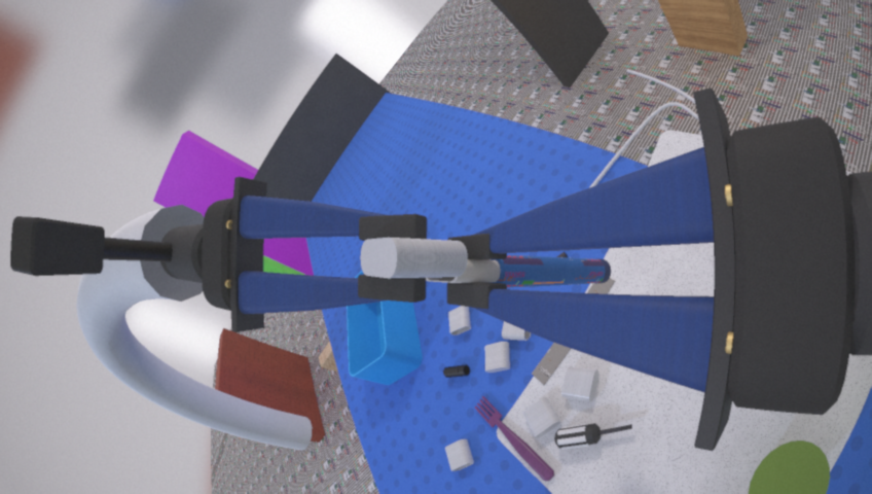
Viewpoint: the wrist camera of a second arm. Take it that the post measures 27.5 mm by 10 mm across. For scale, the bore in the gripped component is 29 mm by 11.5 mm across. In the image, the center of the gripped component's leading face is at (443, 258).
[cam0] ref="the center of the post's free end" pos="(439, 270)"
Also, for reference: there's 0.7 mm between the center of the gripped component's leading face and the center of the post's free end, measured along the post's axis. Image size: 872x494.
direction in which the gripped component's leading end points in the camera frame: [0.82, 0.03, 0.57]
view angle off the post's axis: 57 degrees
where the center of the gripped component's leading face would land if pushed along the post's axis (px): (445, 258)
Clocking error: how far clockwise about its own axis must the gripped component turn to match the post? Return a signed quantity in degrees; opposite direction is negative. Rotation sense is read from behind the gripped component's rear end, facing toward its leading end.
-2
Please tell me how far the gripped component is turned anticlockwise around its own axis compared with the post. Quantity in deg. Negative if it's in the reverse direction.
-2
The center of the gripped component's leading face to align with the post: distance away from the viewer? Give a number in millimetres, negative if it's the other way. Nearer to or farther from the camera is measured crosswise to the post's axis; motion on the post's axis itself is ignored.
+4.0
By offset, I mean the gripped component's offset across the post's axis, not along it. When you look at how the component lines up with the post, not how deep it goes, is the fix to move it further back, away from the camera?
Yes
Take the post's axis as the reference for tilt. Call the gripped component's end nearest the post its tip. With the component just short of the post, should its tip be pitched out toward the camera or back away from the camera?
Out toward the camera
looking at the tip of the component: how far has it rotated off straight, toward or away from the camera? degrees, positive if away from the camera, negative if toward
+2°
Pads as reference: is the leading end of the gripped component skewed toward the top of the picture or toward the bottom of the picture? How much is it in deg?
0 degrees
